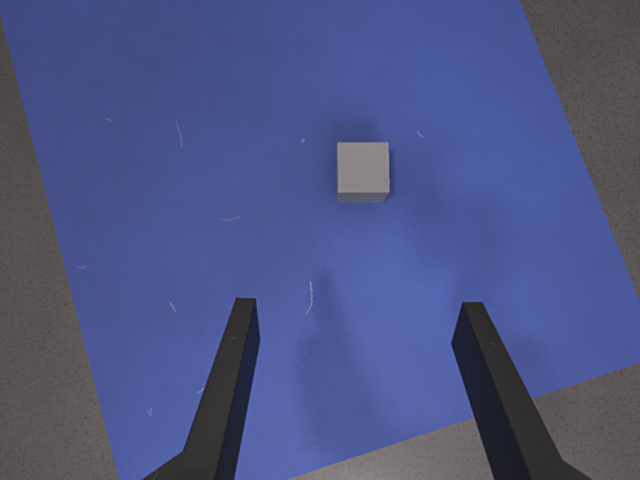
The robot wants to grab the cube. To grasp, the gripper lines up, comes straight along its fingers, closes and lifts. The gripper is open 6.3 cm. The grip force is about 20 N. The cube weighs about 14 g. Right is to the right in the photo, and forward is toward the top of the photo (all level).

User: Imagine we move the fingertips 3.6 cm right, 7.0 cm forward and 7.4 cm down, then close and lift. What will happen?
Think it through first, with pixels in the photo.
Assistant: Open fingertips: (353, 169) and (475, 170)
Their height above the table: 1.4 cm
Way in: a finger hits the cube at (342, 192).
Answer: A finger hits the cube on the way in.

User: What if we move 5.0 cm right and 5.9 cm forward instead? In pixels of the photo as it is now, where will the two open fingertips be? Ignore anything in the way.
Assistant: (411, 141) and (602, 144)

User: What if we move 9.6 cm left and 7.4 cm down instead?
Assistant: (94, 305) and (217, 307)

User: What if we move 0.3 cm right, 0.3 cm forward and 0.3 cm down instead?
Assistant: (269, 310) and (463, 313)
